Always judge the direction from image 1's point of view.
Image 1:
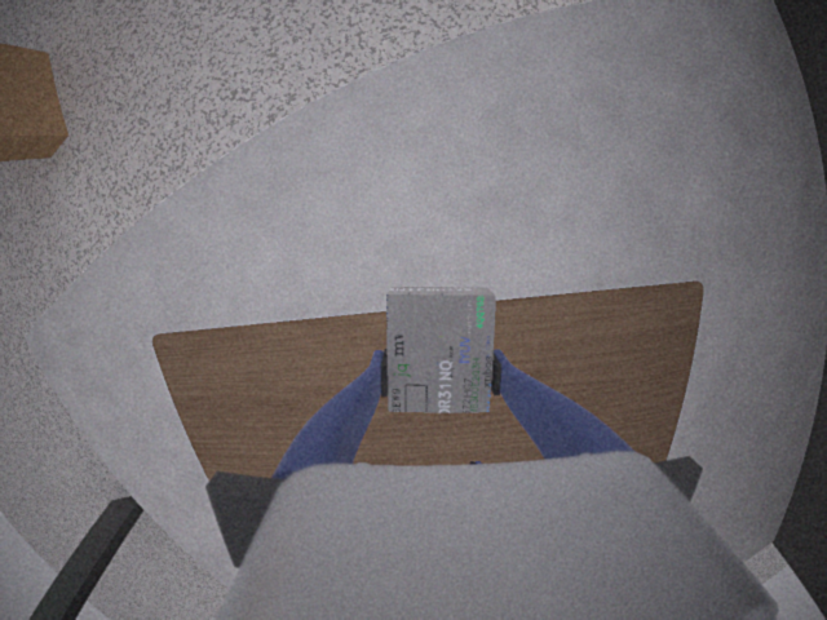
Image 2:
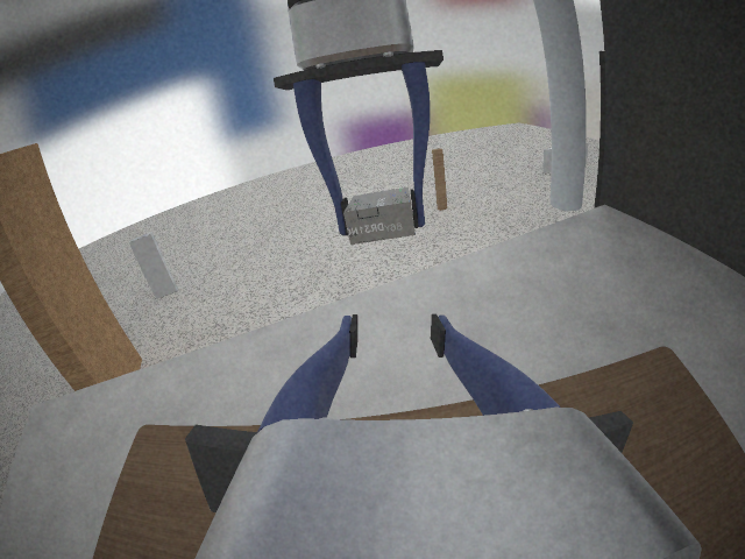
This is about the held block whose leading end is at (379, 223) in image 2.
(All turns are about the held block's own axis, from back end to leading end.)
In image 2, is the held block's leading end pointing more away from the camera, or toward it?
Toward
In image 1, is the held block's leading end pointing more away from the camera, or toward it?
Away
